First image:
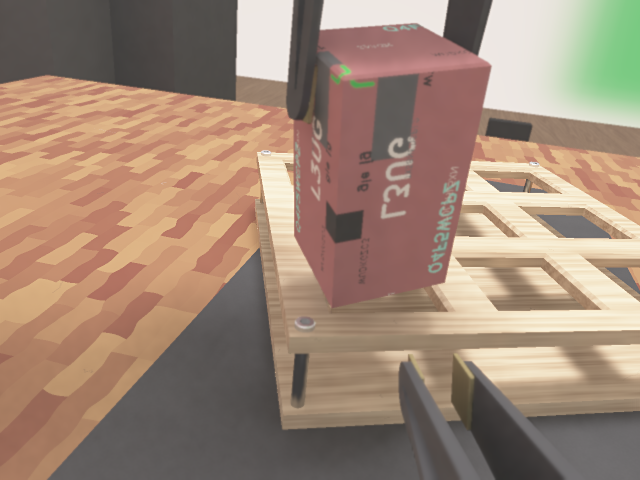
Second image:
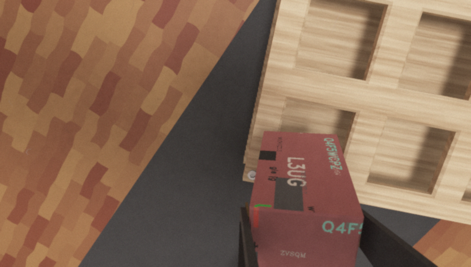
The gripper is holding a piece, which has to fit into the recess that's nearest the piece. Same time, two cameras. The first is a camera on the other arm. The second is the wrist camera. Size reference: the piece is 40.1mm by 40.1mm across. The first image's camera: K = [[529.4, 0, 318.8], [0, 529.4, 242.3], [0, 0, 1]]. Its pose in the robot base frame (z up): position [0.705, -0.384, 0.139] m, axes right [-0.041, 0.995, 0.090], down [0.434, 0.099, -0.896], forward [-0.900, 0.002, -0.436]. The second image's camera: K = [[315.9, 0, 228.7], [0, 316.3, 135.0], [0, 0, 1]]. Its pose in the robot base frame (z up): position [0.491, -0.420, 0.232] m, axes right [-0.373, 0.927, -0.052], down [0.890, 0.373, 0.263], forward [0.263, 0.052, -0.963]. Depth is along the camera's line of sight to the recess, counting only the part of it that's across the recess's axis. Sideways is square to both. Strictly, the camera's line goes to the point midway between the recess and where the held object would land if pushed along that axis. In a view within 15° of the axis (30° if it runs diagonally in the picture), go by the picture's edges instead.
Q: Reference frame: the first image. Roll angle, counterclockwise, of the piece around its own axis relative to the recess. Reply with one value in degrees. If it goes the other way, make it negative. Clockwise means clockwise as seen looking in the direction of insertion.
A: 11
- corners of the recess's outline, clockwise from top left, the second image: (287, 99), (357, 113), (337, 177), (272, 164)
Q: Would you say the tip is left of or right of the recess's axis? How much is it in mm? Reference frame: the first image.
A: left, 5 mm
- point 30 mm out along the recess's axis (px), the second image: (324, 155)
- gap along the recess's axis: 15 mm
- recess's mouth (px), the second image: (313, 139)
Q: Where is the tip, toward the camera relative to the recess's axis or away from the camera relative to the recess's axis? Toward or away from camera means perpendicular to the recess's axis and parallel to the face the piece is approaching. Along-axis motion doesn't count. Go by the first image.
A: toward
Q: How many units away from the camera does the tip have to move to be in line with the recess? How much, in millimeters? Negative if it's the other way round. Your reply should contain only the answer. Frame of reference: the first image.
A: 15
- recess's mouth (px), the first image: (377, 279)
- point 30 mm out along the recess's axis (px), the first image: (388, 207)
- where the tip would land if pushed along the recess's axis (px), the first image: (360, 296)
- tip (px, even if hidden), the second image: (297, 163)
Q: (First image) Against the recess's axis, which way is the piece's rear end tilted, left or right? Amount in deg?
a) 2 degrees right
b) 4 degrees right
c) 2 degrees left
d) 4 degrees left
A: c
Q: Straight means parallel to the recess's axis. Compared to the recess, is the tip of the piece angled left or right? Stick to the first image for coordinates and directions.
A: Right.
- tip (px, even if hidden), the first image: (365, 260)
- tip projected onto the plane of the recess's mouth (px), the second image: (293, 155)
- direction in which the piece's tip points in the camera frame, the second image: [0.17, -0.40, 0.90]
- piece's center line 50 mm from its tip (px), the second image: (299, 216)
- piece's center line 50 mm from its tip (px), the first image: (378, 127)
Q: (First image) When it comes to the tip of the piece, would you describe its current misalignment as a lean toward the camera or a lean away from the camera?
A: Away
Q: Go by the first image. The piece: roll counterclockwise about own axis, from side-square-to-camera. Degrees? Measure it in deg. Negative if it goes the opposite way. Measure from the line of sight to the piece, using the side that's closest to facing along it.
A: 27
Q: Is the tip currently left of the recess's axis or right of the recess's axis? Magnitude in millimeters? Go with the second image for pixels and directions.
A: left, 15 mm
